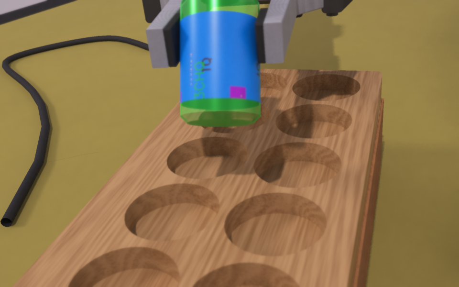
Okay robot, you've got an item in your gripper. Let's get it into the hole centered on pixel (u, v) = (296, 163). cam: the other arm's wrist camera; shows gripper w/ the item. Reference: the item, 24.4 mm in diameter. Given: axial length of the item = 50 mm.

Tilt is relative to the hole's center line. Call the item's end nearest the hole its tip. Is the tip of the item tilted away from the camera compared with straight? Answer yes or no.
no
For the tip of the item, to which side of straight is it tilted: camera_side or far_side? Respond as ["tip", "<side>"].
["tip", "camera_side"]
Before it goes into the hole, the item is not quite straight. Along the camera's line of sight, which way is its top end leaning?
Away from the camera
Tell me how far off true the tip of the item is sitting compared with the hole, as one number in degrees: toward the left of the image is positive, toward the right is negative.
3.8°
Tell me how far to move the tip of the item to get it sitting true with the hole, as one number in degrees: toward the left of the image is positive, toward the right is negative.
-3.8°
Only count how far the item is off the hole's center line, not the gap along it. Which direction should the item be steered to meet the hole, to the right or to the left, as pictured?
It should be steered to the right.
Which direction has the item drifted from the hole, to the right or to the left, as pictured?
It has drifted to the left.
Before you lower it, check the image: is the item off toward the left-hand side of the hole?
Yes
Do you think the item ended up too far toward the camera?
Yes
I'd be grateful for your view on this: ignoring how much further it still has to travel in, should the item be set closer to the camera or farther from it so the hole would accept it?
farther
